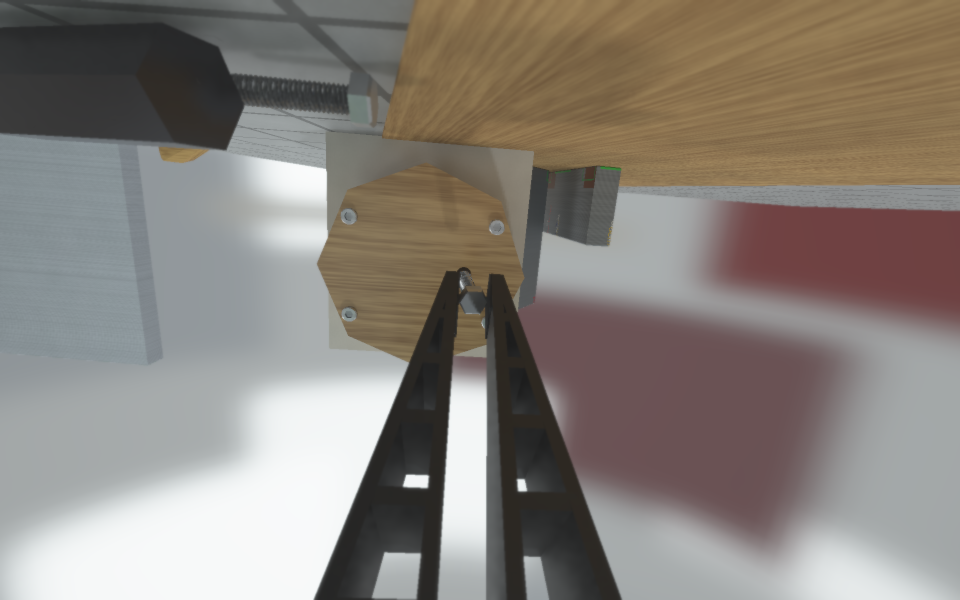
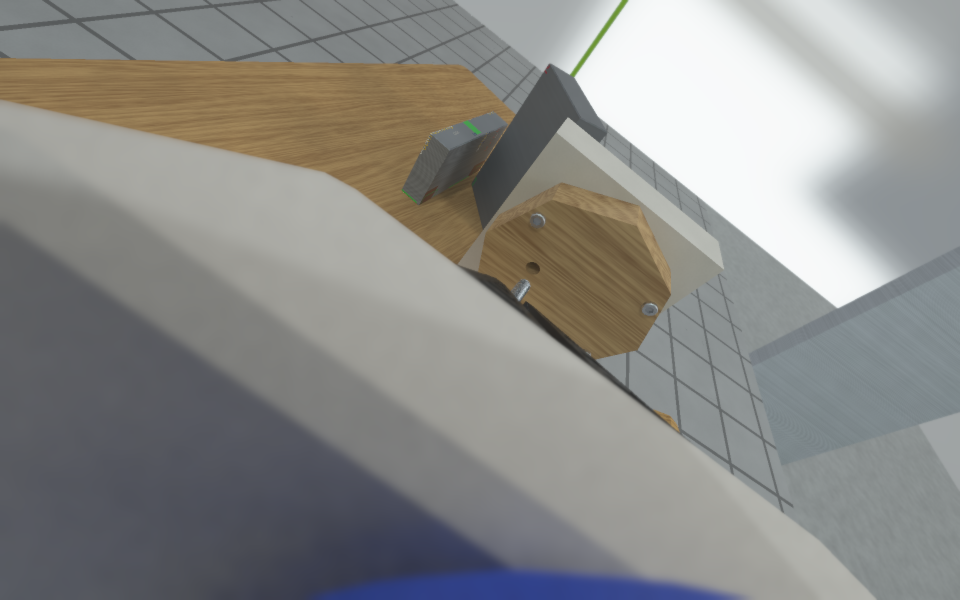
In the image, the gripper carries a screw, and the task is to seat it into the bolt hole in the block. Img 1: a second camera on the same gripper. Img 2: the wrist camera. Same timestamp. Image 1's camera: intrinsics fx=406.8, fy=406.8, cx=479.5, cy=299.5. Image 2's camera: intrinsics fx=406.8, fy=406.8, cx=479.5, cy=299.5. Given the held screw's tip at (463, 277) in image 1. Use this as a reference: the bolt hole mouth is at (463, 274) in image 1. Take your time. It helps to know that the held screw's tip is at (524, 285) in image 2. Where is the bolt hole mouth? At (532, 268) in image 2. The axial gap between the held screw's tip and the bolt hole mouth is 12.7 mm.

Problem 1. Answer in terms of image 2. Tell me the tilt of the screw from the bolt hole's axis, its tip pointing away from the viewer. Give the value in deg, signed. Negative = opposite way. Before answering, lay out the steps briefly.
If it were straight, the screw would be seen about 37° from end-on
It's seen about 29° from end-on
Its back end leans 37 - 29 = 8° toward the viewer, so its tip points away from the viewer
Final answer: +8
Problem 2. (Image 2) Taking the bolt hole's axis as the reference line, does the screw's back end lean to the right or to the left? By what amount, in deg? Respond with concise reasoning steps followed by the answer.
Tip at (524, 285)
10 mm back along its center line: (517, 294)
If it were straight, that would be at (518, 297)
The difference has a component of 2.3 px to the left
At about 2.37 px/mm, that's 2.3 / 2.37 = 1.0 mm
Its back end leans asin(1.0 / 10) = 6° that way, so its tip points to the right
Final answer: 6° left
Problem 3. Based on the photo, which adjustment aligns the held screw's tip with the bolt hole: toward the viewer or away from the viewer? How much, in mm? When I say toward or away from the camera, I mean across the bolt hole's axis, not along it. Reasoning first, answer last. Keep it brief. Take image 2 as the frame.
Tip at (524, 285), bolt hole at (532, 268)
Gap along the axis ≈ 12.7 mm
Pushed straight in, it lands at (531, 270)
Its miss has a component of 2.3 px away from the viewer
Scale that way ≈ 1.79 px/mm
Offset = 2.3 / 1.79 = 1.3 mm
Final answer: 1.3 mm toward
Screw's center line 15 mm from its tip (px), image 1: (468, 289)
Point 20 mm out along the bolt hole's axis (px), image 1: (463, 284)
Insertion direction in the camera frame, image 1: [-0.04, -0.25, 0.97]
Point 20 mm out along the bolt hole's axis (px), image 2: (521, 292)
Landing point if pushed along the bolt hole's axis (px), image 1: (463, 271)
